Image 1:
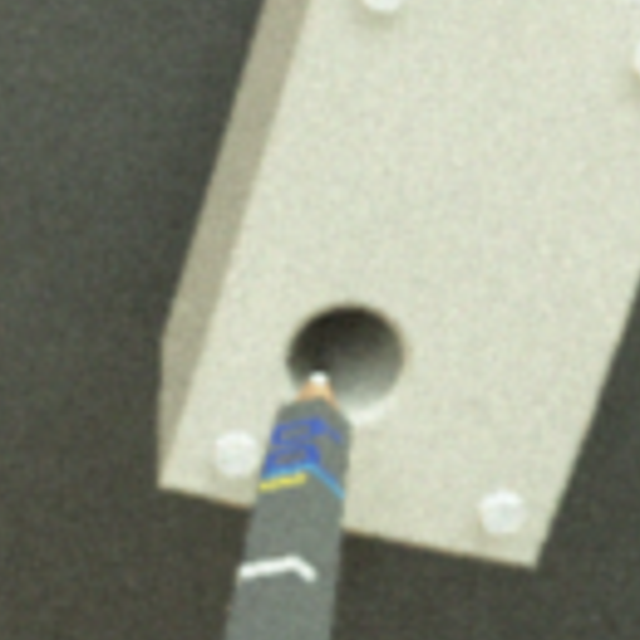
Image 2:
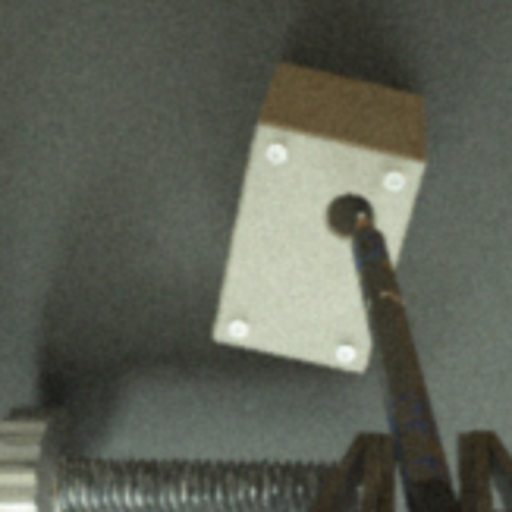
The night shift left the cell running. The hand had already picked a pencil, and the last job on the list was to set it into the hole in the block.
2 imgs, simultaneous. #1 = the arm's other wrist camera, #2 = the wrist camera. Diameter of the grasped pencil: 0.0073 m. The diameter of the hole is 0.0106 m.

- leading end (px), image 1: (319, 379)
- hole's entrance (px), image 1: (346, 364)
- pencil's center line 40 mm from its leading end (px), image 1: (282, 597)
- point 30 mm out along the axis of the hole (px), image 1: (386, 505)
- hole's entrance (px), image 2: (350, 215)
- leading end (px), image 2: (361, 215)
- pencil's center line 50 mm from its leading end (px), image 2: (390, 334)
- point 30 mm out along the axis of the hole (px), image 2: (342, 284)
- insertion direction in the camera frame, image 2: [-0.02, -0.53, 0.85]
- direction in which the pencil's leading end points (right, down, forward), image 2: [-0.16, -0.51, 0.85]
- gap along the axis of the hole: 2 mm
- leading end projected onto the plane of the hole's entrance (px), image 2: (361, 212)
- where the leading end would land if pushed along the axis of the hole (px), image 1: (317, 373)

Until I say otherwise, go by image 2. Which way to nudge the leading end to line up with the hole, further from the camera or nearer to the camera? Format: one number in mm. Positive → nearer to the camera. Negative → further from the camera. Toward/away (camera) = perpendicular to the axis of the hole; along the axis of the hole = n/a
-1

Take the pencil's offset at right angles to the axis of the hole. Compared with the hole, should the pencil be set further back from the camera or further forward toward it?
Further back

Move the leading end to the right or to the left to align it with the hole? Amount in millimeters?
left, 2 mm

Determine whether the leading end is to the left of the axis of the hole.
no

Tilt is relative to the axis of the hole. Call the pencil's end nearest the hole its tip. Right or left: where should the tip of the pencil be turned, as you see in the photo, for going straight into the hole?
right

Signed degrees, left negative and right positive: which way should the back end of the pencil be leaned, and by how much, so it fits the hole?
-8°

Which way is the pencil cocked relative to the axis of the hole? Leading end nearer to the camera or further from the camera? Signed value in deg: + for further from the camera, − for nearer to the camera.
2

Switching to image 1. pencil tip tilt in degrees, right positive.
8

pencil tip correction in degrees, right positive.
-8
